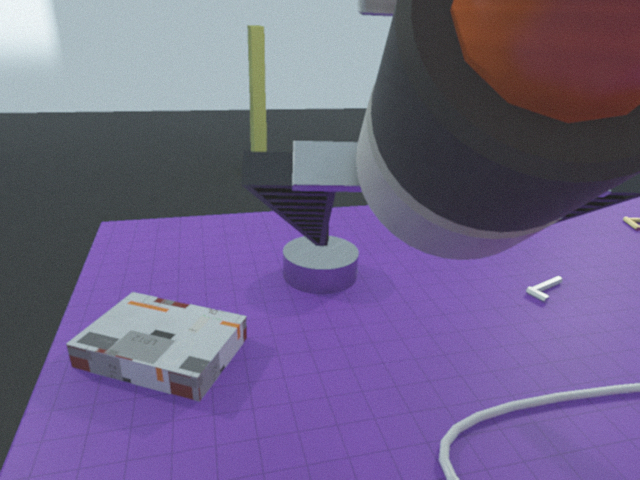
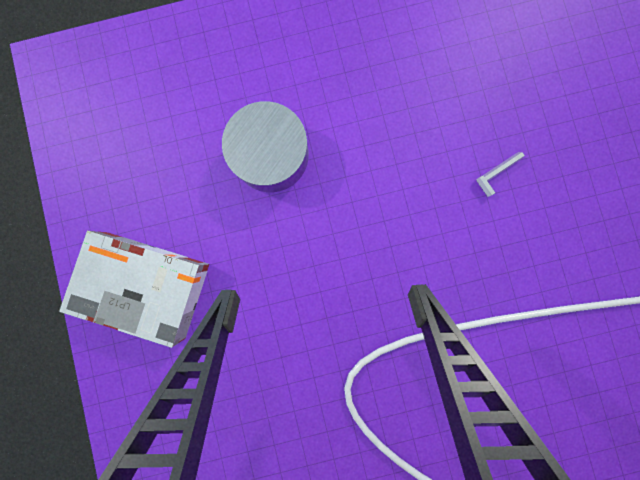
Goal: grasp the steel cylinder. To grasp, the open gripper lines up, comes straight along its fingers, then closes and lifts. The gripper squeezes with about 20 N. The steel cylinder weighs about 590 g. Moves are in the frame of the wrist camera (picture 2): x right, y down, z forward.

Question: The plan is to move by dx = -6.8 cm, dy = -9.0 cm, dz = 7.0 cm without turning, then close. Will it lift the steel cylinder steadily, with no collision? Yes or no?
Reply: No

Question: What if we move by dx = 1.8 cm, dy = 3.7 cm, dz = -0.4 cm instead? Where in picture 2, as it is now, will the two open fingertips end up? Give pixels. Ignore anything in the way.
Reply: (273, 375) and (451, 370)

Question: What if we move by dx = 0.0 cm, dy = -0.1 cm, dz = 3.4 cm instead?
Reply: (256, 280) and (389, 276)
